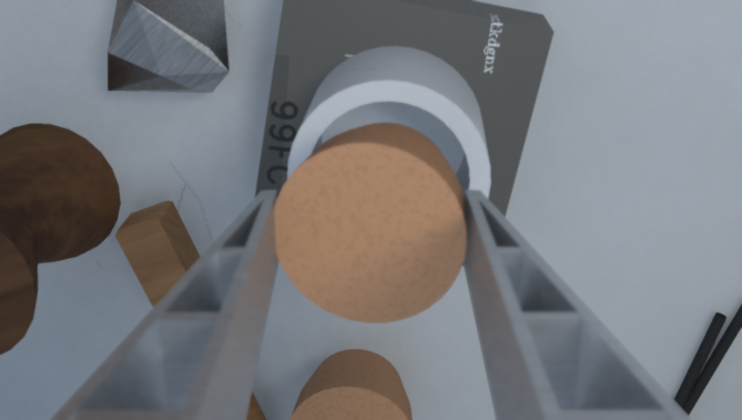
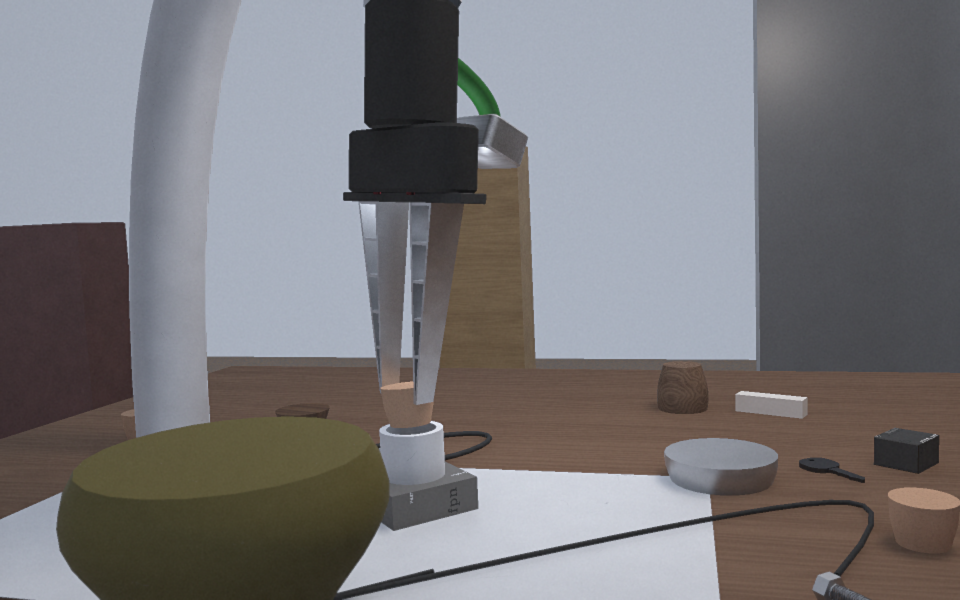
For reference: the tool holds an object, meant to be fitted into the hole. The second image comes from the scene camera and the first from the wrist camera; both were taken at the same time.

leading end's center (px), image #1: (387, 185)
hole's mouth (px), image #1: (388, 179)
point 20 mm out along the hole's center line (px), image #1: (383, 218)
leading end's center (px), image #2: (410, 423)
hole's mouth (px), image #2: (411, 428)
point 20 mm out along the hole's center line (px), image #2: (409, 397)
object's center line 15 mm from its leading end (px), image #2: (408, 400)
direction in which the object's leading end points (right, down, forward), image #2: [0.10, 0.99, 0.03]
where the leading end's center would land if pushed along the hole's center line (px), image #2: (410, 428)
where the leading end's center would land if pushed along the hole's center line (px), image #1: (387, 180)
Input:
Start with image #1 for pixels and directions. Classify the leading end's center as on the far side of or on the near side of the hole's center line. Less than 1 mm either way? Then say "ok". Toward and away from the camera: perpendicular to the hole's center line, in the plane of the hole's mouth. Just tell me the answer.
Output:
ok
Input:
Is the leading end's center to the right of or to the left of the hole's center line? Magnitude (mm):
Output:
0 mm
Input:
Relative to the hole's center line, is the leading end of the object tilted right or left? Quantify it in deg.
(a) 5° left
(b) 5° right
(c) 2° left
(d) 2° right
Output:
b
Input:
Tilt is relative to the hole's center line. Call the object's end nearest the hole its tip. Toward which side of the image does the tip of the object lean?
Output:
Right
